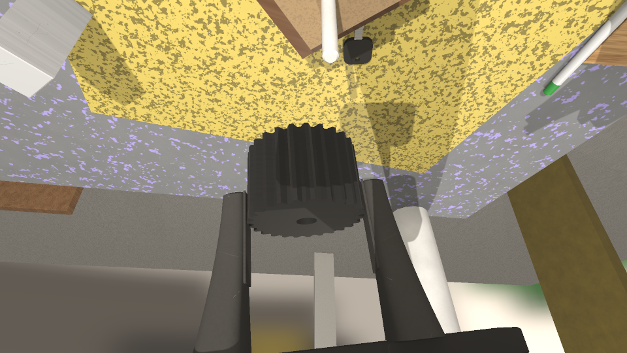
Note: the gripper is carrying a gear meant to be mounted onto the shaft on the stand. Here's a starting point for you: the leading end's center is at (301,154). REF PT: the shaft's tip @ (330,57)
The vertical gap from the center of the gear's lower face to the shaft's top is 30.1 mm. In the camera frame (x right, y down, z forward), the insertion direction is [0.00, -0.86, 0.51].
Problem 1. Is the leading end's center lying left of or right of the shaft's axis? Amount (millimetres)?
Left, 10.3 mm
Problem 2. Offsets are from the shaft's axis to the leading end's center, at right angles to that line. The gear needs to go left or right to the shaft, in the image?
Right
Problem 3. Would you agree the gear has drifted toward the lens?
No
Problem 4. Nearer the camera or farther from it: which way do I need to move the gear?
Nearer the camera.
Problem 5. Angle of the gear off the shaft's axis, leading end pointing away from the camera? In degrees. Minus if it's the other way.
-4
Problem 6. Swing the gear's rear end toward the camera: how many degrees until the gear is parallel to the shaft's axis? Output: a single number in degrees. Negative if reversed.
+4
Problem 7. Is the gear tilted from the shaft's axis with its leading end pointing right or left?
Left
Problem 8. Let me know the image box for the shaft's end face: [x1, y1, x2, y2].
[324, 52, 336, 62]
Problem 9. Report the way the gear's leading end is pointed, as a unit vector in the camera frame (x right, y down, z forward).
[-0.08, -0.89, 0.44]
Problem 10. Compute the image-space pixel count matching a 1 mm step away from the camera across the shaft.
2.4
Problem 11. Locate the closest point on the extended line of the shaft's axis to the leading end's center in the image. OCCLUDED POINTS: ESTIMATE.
(333,124)
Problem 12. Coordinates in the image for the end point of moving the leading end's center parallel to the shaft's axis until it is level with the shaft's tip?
(303,91)
